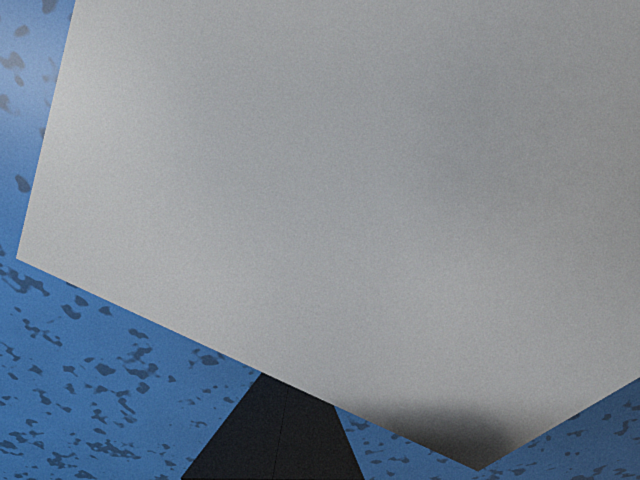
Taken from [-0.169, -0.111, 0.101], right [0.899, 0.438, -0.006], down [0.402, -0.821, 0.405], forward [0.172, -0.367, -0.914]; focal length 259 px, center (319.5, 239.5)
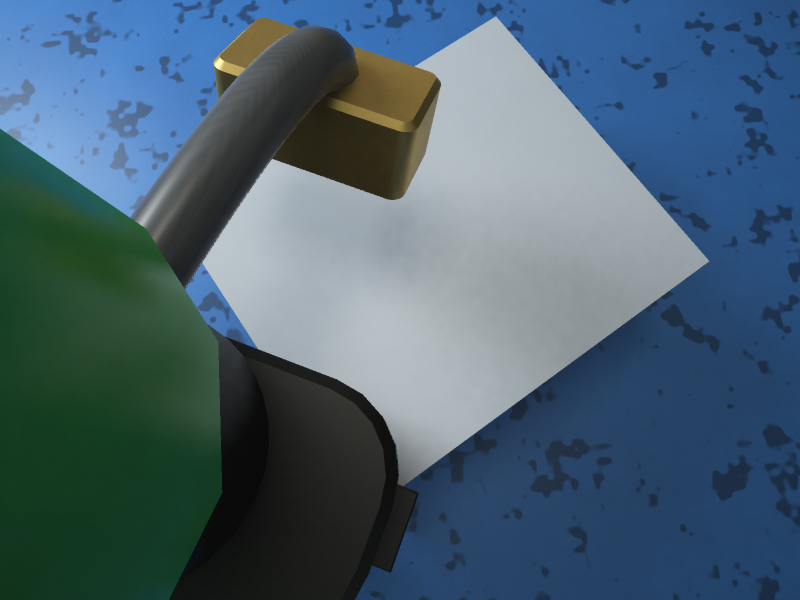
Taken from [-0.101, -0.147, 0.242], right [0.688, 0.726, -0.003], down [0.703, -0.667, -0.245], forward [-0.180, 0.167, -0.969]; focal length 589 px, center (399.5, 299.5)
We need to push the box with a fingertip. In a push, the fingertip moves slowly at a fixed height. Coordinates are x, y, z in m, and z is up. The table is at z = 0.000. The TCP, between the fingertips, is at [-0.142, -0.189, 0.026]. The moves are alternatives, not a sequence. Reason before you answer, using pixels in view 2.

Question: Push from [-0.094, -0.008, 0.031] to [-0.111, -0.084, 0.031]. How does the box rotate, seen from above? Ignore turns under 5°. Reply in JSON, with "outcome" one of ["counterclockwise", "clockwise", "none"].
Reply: Center of mass: [432, 267]
Path: [677, 205] to [508, 306]
Looking along the push, its line passes 0.027 m left of the center of mass.
Pushing on the left turns it clockwise.
Answer: {"outcome": "clockwise"}

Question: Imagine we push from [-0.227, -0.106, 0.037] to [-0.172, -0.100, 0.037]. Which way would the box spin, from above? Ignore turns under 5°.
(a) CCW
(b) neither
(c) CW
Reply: Center of mass: [432, 267]
Path: [256, 128] to [362, 214]
Looking along the push, its line passes 0.002 m right of the center of mass.
That leaves almost no lever to turn it.
Answer: b
